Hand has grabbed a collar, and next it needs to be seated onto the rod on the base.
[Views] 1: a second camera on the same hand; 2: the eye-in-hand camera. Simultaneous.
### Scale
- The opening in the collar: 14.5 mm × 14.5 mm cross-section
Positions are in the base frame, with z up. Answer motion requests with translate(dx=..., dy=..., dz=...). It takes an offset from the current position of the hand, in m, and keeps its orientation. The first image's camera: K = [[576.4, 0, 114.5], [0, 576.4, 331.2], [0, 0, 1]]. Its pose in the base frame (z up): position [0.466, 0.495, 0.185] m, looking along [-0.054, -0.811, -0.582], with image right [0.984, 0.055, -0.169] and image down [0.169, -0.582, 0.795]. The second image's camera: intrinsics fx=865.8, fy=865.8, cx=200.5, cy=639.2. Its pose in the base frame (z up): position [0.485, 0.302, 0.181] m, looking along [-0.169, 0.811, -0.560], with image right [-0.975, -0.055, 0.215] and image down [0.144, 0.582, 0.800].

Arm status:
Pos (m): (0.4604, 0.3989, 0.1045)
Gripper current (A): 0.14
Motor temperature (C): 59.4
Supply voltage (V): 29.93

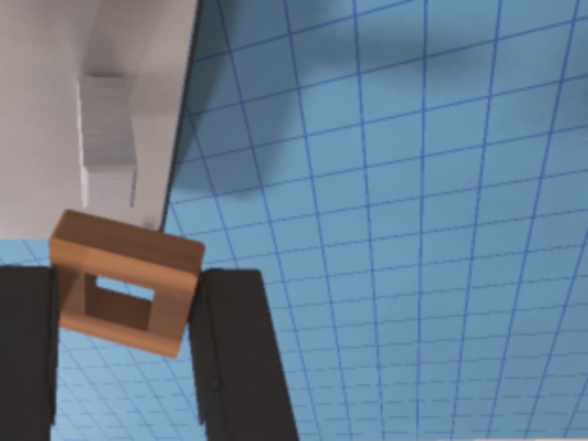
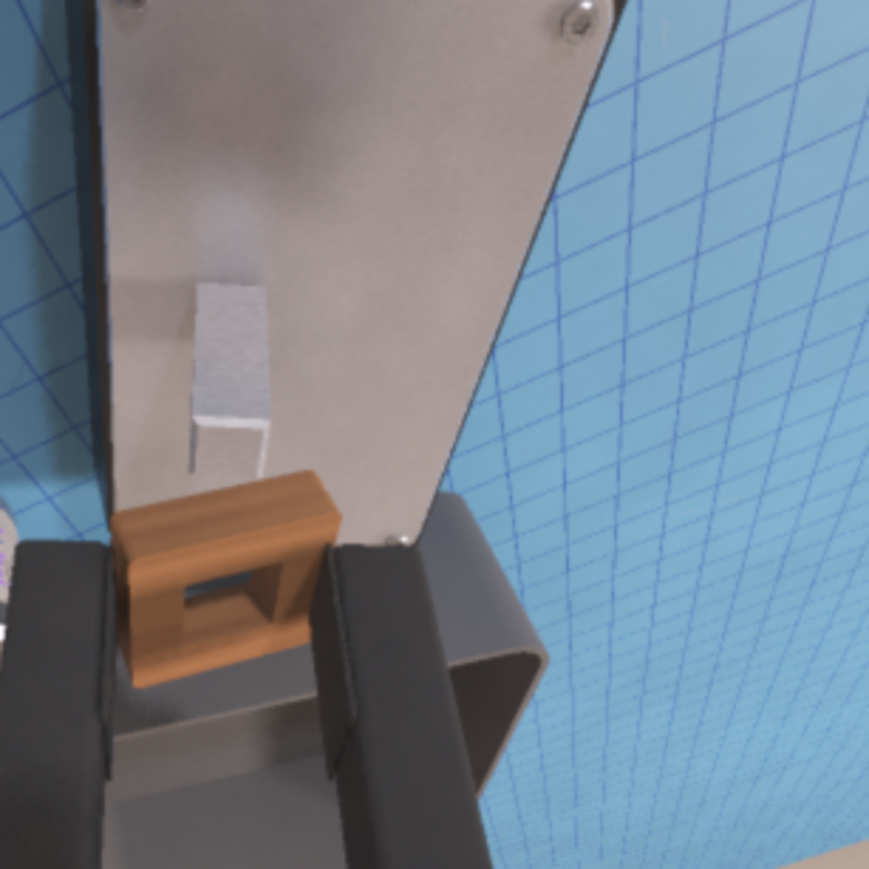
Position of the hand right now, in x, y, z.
(0.4604, 0.3989, 0.1045)
